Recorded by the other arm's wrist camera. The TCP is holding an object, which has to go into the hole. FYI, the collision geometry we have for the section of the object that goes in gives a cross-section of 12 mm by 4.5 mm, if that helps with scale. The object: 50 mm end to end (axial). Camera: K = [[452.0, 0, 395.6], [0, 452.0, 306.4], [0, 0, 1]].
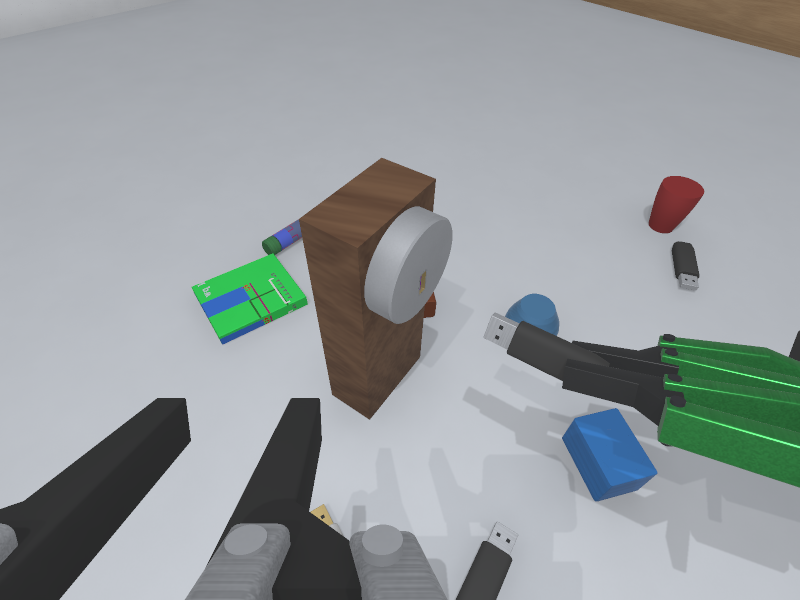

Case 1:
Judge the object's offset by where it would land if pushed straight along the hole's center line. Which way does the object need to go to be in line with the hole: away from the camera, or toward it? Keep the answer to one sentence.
It needs to go toward the camera.

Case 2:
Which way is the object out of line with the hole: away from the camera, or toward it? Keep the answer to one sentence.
It is out of line away from the camera.

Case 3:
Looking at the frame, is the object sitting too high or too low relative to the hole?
Too low

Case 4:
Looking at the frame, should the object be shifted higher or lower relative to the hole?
Higher

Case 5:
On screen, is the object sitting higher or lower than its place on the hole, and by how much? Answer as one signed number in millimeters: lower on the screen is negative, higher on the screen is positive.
-3.6 mm
